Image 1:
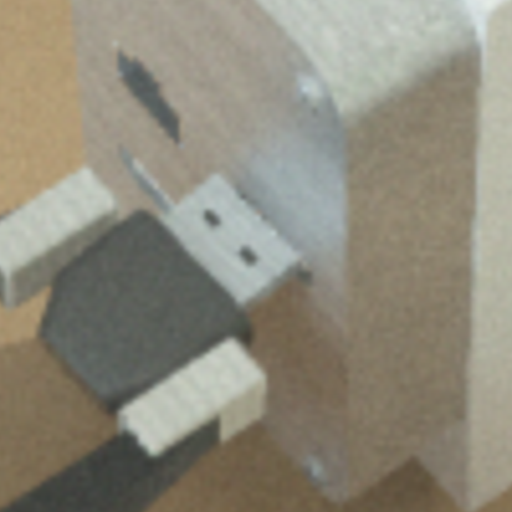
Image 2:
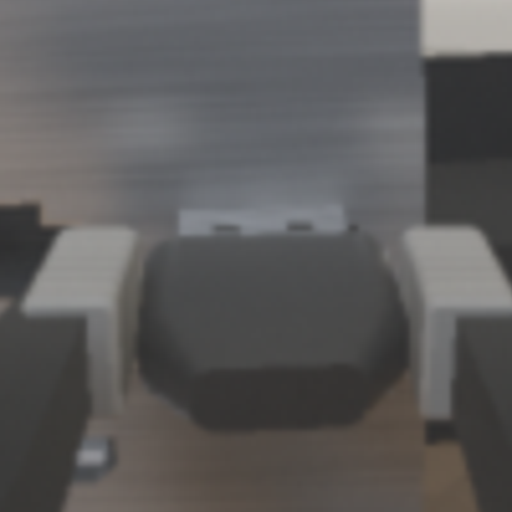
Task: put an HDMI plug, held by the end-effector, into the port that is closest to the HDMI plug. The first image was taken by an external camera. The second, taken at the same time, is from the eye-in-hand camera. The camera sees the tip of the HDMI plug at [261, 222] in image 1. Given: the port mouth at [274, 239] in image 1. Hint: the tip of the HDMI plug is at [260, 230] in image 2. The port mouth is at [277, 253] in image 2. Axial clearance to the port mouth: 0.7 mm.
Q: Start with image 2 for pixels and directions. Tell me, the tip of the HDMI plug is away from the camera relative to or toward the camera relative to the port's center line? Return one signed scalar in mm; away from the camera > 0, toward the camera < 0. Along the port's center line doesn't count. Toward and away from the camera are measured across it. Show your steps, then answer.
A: Image 2: tip at [260, 230], port at [277, 253]
Image 1: tip at [261, 222], port at [274, 239]
Let g be the gap along the axis, d the offset away from image 2's camera, and s the offset to the right in image 2
s ≈ -1.5 mm
In image 2 it looks -2.0 mm out along the axis: 0.34 g + 0.94 d + 0.02 s = -2.0
In image 1 it looks 0.2 mm out along the axis: 0.95 g + 0.28 d - 0.11 s = 0.2
Solving: g = 0.7 mm, d = -2.4 mm
Answer: -2.4
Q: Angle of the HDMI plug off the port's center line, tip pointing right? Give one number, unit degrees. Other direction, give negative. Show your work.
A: Tip at [260, 230]
20 mm back along its center line: [273, 346]
If it were straight, that would be at [255, 319]
The difference has a component of 19.1 px right
At about 13.91 px/mm, that's 19.1 / 13.91 = 1.4 mm
Its tail end leans asin(1.4 / 20) = 4° that way, so its tip points left
Answer: -4
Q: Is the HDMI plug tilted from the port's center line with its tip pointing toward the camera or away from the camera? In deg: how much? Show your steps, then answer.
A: Tip at [260, 230]
20 mm back along its center line: [273, 346]
If it were straight, that would be at [255, 319]
The difference has a component of 27.6 px away from the camera
At about 12.72 px/mm, that's 27.6 / 12.72 = 2.2 mm
Its tail end leans asin(2.2 / 20) = 6° that way, so its tip points toward the camera
Answer: toward, 6 degrees
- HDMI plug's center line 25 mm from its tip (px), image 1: [86, 363]
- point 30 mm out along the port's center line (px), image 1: [51, 382]
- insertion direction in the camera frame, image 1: [0.82, -0.48, 0.32]
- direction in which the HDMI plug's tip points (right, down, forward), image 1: [0.77, -0.58, 0.26]
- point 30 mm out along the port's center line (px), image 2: [275, 409]
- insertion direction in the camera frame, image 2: [0.01, -0.32, 0.95]
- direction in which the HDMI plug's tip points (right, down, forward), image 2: [-0.06, -0.42, 0.90]
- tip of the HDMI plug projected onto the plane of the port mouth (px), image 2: [260, 227]
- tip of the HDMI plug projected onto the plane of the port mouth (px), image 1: [266, 219]
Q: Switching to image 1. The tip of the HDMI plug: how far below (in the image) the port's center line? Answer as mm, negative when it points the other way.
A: -2.3
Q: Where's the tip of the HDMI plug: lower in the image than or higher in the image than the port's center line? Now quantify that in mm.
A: higher, 2.3 mm
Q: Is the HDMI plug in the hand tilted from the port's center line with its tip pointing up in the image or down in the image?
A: up
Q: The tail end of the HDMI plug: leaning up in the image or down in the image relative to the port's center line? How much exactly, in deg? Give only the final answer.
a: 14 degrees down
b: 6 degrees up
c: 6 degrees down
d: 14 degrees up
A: c
